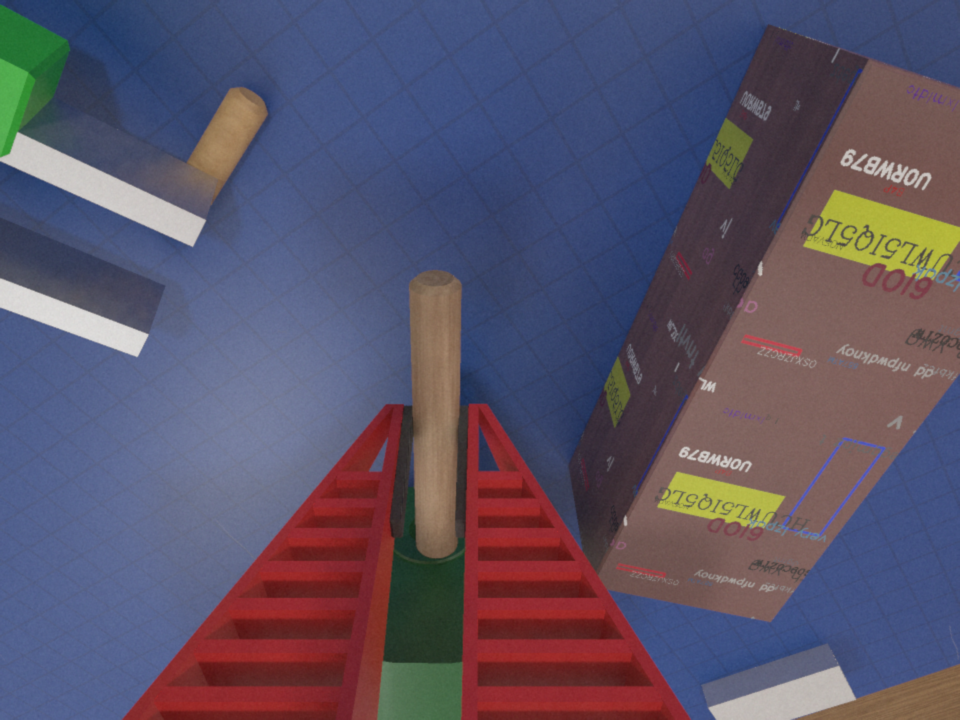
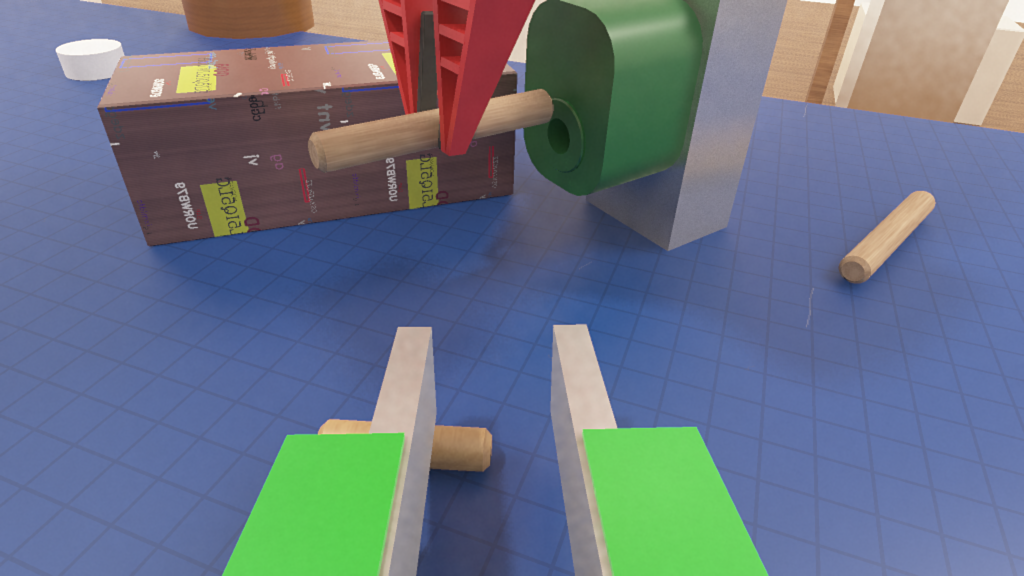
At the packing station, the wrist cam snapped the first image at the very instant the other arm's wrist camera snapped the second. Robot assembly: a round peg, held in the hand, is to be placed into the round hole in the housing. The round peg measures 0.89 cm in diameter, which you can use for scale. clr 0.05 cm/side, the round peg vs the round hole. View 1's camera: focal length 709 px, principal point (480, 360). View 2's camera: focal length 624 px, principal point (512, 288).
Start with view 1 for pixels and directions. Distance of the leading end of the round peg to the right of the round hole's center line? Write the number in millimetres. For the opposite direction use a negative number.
+1.4

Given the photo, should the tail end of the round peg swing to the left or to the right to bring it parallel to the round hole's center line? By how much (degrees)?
0°

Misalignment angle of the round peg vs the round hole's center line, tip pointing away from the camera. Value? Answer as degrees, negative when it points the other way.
0

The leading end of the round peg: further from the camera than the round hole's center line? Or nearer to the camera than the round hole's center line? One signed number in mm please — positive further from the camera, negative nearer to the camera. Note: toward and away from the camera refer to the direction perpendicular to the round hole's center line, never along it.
-8.9

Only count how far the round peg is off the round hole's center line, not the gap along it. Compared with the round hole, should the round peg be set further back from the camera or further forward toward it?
Further back
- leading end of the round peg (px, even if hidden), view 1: (436, 546)
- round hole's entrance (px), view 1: (430, 528)
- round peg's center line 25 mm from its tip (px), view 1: (436, 457)
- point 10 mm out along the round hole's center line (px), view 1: (429, 495)
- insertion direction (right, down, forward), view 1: [-0.02, 0.85, 0.52]
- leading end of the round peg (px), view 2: (546, 105)
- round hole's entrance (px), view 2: (558, 136)
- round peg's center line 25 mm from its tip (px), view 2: (466, 122)
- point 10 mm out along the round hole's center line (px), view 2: (529, 143)
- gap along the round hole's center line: 3.4 mm
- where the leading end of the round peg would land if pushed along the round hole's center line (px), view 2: (556, 103)
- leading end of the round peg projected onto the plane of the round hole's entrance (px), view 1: (437, 557)
